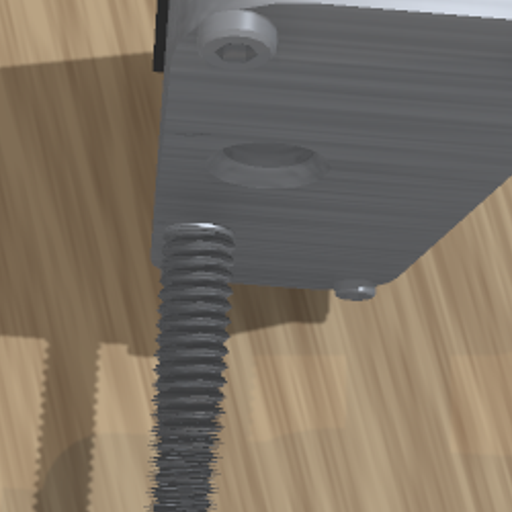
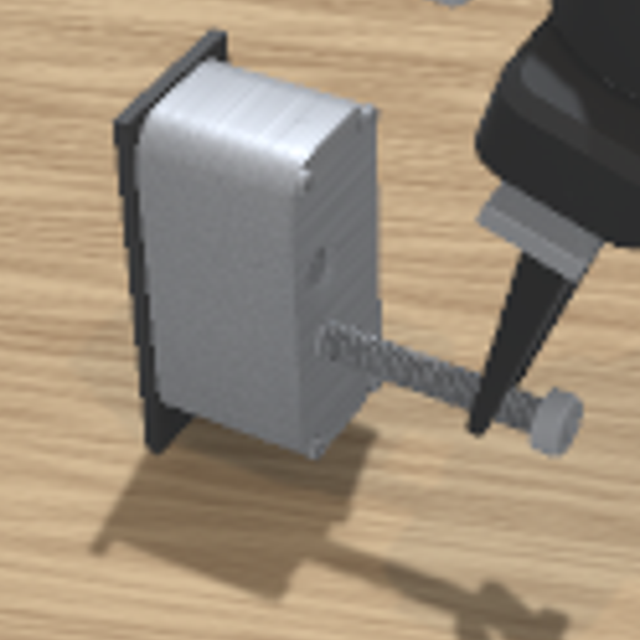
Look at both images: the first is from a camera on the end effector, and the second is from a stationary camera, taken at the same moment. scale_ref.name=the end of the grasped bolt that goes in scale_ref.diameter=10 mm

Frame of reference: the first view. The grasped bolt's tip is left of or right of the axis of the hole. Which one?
Left
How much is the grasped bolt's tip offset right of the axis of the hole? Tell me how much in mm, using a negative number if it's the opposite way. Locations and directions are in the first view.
-8.0
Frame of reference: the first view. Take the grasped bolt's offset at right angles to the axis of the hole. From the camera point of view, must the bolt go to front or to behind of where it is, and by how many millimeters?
To front, 13.1 mm
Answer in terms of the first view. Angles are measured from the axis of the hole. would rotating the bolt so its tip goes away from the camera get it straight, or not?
yes
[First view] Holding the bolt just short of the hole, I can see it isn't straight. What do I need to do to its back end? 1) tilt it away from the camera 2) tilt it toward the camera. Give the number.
2
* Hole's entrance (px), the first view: (267, 166)
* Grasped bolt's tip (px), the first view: (199, 231)
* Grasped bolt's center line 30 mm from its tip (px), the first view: (184, 458)
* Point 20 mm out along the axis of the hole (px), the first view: (258, 331)
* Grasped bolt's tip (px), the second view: (324, 337)
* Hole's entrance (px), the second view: (321, 272)
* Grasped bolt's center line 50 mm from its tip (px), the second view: (508, 405)
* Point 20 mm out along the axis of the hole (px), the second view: (393, 296)
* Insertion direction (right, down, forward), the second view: [-0.84, -0.32, 0.44]
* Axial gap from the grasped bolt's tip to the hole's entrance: 4.2 mm
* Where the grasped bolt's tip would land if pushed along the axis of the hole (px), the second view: (309, 332)
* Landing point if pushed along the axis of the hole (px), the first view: (201, 200)
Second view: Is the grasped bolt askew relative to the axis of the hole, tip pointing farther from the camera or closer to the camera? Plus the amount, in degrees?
Closer, 1°
